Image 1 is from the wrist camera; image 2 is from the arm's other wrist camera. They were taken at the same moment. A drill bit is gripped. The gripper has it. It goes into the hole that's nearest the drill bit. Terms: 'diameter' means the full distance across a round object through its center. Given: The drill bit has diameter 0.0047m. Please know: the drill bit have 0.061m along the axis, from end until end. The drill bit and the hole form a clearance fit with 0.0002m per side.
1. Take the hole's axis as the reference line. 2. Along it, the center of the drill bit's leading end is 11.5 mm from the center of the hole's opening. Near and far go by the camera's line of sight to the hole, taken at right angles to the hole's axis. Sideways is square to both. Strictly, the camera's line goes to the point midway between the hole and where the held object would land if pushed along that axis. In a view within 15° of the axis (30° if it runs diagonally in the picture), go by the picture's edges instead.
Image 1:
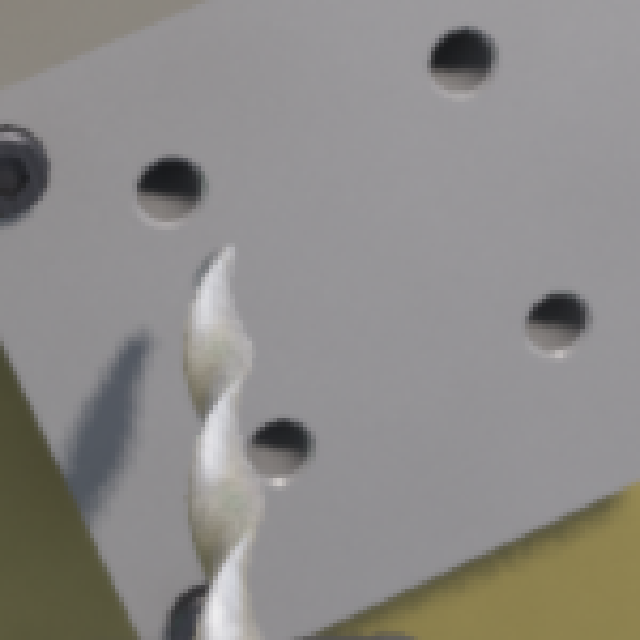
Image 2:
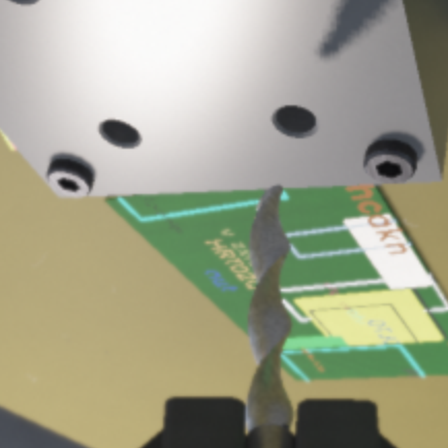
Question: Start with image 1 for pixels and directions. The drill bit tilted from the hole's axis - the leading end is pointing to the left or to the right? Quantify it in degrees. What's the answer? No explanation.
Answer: Right, 15 deg
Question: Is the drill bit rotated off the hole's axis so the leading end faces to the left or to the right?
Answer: Right
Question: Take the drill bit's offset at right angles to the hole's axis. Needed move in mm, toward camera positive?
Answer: 1.1 mm
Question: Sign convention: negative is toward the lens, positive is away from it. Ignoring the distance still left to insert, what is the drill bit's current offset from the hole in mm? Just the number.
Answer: 1.1
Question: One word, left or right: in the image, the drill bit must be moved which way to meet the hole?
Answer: left
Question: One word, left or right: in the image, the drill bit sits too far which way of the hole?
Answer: right
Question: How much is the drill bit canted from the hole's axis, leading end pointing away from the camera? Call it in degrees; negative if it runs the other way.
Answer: -14
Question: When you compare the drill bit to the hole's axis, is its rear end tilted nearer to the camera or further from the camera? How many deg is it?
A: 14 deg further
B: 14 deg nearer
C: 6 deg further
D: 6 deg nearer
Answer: A
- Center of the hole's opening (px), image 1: (169, 192)
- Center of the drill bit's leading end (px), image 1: (214, 268)
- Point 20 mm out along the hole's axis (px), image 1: (224, 317)
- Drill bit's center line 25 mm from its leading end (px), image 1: (229, 579)
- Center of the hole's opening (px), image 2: (295, 122)
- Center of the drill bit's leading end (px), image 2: (270, 199)
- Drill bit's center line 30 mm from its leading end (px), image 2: (270, 403)
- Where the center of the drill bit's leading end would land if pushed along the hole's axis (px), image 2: (287, 116)
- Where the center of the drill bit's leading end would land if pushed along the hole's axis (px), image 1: (183, 200)
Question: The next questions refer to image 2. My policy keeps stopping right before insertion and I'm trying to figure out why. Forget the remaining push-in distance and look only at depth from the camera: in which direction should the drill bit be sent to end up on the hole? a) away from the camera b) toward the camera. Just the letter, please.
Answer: a
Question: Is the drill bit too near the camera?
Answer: Yes
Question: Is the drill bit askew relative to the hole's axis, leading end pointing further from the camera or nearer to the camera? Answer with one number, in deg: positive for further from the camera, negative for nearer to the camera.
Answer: 19
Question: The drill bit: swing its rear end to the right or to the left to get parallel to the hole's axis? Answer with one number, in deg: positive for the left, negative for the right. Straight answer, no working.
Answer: 8
